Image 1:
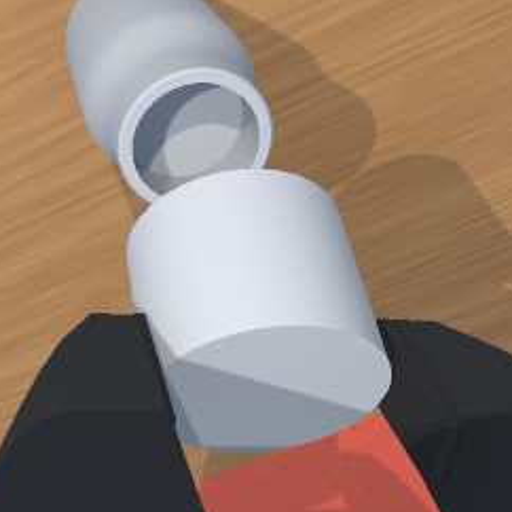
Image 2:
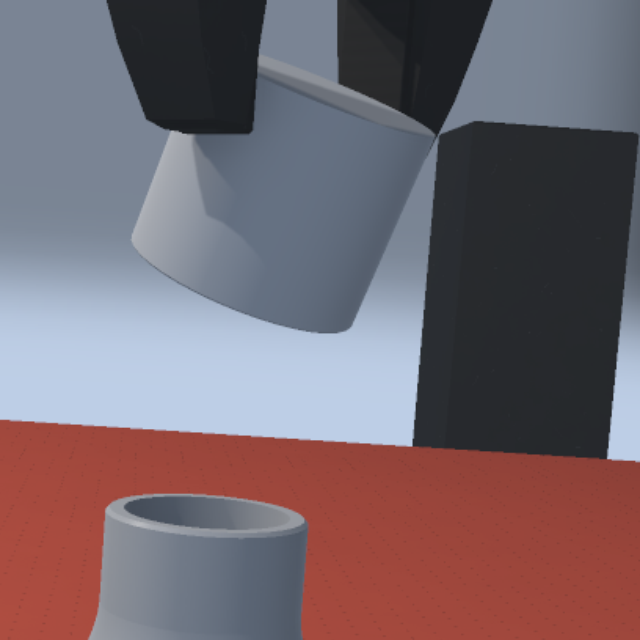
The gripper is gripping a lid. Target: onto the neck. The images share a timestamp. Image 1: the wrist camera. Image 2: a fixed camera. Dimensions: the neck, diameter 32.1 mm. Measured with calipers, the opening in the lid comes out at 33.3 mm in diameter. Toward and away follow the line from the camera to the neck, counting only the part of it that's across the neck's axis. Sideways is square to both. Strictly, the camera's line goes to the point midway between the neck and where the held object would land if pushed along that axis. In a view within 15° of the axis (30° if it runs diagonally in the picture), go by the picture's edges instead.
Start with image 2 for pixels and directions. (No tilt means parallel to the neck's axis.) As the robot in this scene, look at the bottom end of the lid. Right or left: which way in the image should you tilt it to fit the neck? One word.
right
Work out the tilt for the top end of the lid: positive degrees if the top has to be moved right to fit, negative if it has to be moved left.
-17°
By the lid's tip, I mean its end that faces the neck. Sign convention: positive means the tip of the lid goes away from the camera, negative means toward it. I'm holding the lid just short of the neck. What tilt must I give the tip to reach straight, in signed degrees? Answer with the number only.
-14
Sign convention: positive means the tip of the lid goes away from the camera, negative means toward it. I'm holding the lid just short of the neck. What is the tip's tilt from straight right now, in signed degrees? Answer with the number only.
14
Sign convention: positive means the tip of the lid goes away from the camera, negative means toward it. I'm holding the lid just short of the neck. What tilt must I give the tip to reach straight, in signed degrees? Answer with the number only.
-14
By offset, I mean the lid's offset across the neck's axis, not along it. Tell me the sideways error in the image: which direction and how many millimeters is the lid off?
Right, 2.8 mm
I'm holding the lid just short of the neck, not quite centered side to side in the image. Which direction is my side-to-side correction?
Leftward.
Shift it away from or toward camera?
Away
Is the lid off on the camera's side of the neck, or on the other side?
the camera's side
